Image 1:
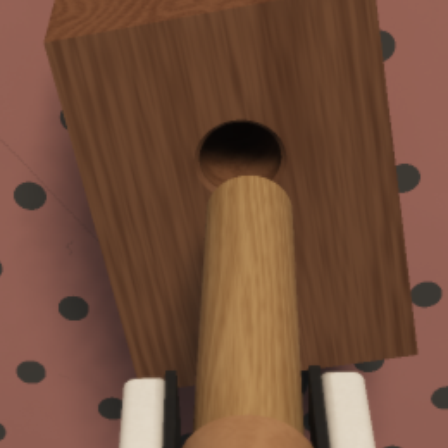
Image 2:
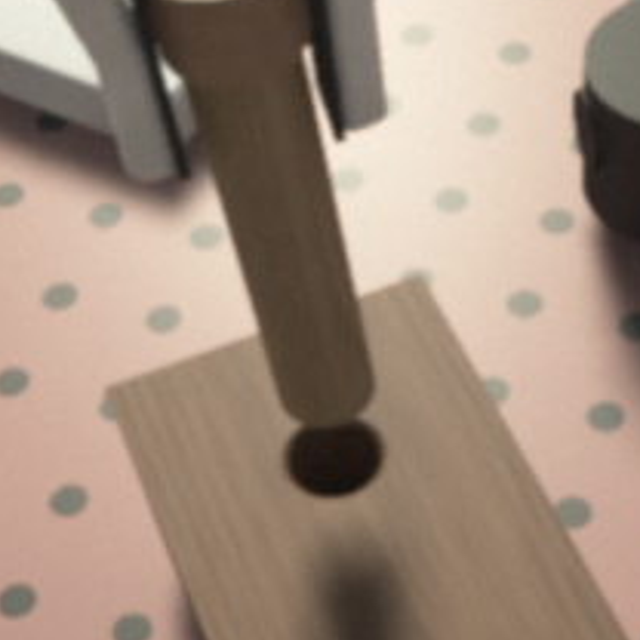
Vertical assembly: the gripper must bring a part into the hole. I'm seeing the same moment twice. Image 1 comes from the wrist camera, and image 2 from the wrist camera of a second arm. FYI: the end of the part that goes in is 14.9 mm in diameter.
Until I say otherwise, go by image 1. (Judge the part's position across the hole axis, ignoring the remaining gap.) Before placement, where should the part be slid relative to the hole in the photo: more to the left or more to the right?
It should be slid more to the left.
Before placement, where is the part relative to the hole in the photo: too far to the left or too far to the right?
It's too far to the right.
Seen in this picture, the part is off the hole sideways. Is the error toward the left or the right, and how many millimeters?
Toward the right, 1 mm
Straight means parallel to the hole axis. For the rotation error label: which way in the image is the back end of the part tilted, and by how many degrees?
Left, 2°
